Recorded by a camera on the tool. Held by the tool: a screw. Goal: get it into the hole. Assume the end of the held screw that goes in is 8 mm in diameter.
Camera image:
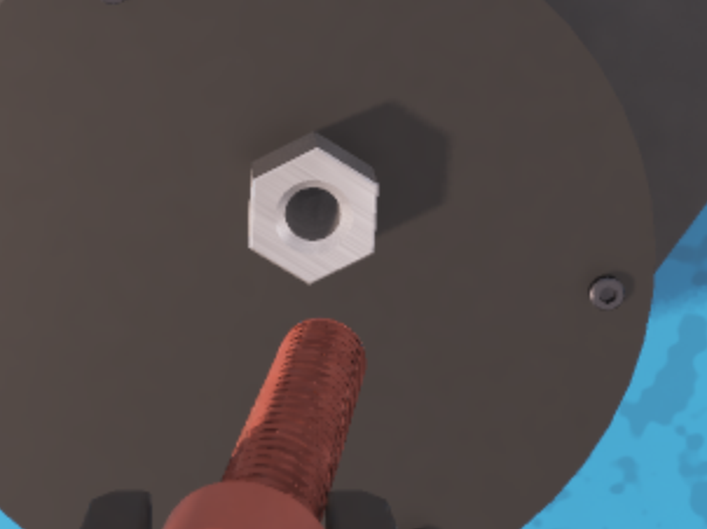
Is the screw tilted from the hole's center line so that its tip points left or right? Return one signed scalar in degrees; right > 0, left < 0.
+13
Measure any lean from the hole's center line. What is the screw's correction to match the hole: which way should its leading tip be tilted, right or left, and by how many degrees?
Left, 13 degrees
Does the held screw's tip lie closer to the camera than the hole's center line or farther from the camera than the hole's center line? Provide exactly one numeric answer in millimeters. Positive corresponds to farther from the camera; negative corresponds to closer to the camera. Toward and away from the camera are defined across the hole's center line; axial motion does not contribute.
-11.8
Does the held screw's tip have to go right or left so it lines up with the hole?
right
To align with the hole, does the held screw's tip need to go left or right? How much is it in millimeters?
1.3 mm right
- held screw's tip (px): (324, 355)
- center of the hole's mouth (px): (313, 217)
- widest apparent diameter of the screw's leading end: 85 px
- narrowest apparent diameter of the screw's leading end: 75 px
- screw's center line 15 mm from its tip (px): (293, 440)
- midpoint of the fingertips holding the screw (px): (238, 511)
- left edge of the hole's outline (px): (285, 222)
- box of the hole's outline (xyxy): [285, 190, 341, 244]
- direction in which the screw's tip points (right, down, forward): [0.23, -0.23, 0.95]
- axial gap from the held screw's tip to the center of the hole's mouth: 71.0 mm
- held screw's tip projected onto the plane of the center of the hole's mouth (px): (292, 142)
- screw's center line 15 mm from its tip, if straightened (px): (336, 438)
